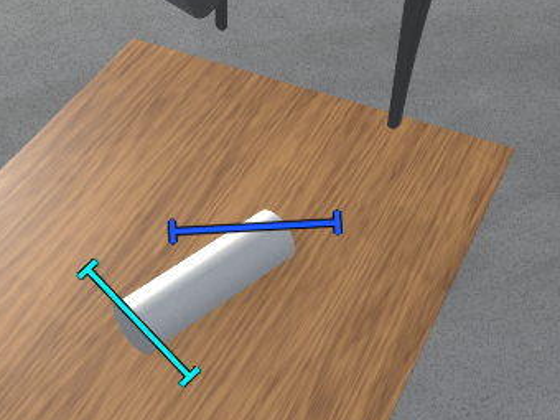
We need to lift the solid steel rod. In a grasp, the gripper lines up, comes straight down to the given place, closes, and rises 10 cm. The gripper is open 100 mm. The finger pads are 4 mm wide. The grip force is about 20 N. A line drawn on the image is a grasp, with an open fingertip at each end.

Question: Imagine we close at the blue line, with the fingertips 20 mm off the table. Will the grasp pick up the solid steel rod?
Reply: No
